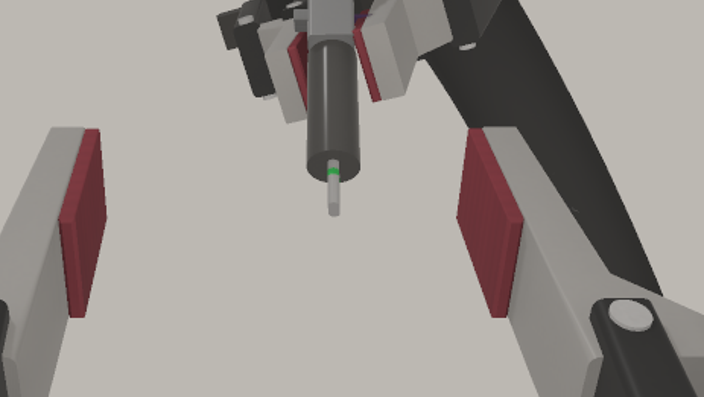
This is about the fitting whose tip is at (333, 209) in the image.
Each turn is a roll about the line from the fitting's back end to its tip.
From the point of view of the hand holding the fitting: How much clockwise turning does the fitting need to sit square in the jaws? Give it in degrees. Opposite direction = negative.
16
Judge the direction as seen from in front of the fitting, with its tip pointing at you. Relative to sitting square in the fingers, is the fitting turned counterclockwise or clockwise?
clockwise
